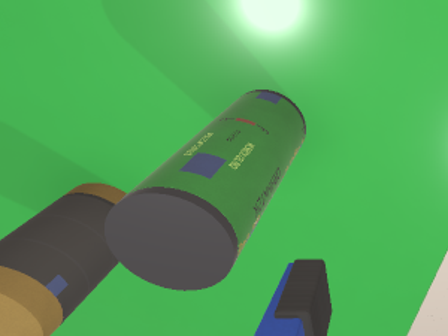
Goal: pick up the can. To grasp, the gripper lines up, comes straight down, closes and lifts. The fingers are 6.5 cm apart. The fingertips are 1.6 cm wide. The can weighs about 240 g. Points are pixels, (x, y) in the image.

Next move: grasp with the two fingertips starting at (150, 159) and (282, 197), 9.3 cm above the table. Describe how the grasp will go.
It's held firmly, and lifts cleanly.
